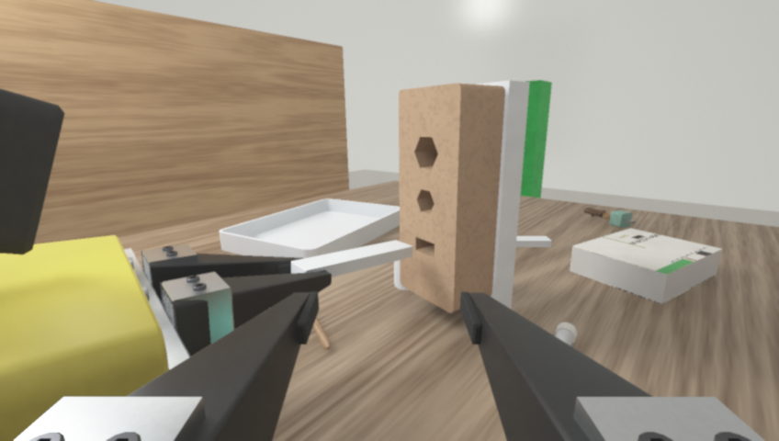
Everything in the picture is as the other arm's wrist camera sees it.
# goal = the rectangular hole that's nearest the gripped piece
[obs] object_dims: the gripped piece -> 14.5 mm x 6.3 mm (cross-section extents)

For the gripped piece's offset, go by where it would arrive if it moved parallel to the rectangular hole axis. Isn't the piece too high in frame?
Yes
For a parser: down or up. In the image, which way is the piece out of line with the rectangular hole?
up
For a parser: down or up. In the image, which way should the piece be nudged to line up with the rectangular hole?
down
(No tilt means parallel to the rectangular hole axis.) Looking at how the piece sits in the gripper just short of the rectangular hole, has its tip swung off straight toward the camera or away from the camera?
Its tip has swung 6° away from the camera.
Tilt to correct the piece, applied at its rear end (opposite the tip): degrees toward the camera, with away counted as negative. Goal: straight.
-6°
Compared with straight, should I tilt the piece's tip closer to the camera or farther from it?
Closer to the camera.
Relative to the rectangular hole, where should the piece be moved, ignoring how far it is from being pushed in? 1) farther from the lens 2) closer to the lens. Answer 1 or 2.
2
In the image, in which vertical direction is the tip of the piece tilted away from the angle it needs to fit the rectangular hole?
Down
